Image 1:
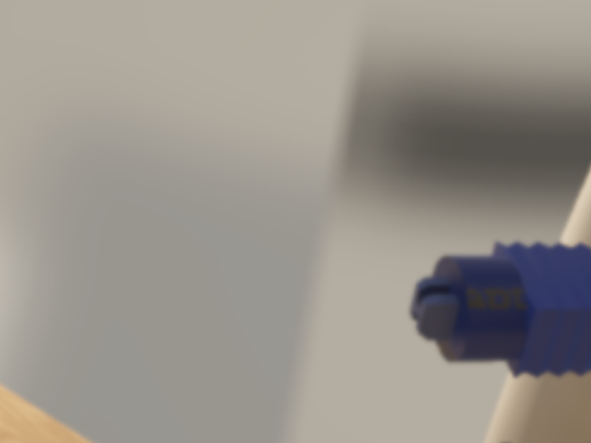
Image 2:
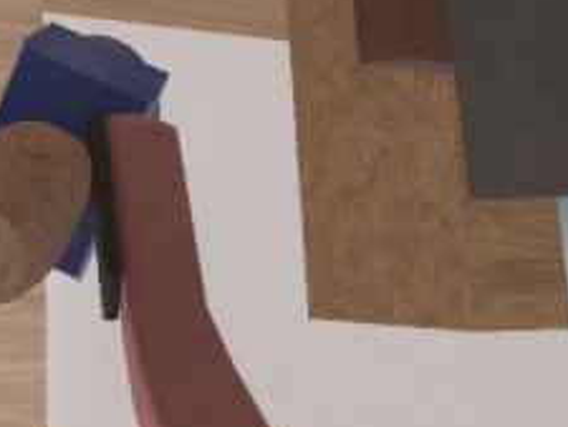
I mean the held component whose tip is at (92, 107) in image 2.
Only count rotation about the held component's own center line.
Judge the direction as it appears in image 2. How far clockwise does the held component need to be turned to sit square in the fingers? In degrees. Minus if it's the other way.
-26
